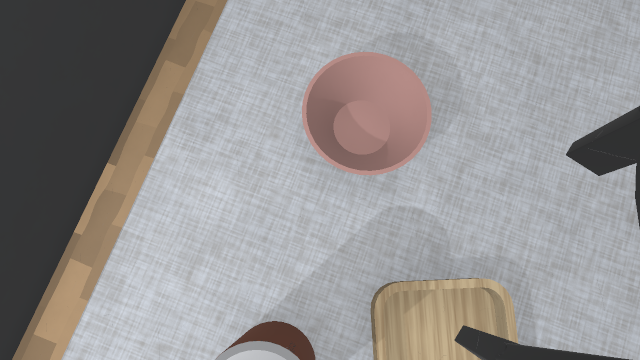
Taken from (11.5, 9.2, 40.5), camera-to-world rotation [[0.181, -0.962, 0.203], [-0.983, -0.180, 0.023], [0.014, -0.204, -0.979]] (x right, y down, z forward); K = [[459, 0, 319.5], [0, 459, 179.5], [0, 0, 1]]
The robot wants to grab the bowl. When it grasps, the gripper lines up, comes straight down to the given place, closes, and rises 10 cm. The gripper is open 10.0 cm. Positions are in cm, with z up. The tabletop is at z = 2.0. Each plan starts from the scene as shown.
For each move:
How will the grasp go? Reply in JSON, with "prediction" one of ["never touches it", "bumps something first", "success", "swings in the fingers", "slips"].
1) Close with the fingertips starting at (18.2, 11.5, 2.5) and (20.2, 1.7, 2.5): {"prediction": "slips"}
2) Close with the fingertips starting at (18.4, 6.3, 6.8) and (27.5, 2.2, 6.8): {"prediction": "never touches it"}
